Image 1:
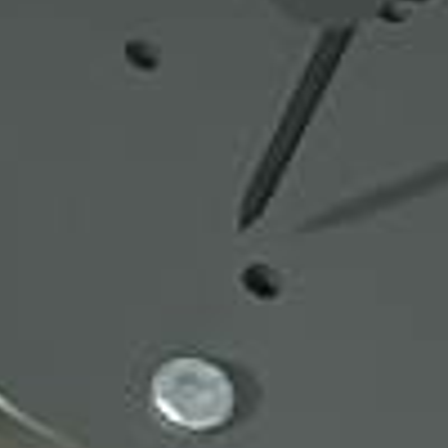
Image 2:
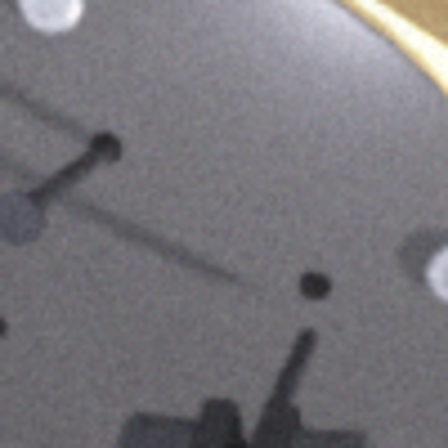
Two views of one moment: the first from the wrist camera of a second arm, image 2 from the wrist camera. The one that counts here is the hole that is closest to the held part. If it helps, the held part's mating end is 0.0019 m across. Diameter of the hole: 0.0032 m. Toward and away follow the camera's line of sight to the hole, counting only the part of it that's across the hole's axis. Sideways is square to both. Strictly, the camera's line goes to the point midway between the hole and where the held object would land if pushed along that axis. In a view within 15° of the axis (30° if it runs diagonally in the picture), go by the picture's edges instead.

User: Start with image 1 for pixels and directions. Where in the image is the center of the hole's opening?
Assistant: [262, 280]
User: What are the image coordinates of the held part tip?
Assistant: [240, 231]
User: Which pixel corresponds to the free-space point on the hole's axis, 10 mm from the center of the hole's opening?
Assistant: [305, 195]
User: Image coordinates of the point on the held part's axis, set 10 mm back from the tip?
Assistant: [288, 134]
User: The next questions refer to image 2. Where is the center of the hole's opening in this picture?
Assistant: [314, 285]
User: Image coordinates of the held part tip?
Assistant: [312, 328]
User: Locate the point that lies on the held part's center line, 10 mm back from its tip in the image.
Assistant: [294, 369]
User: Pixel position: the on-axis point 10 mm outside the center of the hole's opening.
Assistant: [308, 322]
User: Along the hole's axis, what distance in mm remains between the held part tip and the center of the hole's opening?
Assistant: 3.1 mm
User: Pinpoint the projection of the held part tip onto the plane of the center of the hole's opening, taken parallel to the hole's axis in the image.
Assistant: [314, 316]
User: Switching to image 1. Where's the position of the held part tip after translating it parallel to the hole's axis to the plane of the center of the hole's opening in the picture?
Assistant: [228, 257]
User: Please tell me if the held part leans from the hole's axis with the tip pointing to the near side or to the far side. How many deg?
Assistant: 5.6 deg to the near side
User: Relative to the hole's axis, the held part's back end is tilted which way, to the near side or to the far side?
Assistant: far side
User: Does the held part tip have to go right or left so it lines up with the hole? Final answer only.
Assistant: right
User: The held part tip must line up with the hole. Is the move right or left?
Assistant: right
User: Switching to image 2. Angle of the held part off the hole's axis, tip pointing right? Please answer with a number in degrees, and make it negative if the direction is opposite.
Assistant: 5.6
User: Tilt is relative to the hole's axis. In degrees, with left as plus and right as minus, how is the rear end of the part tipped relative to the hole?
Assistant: +5.6°
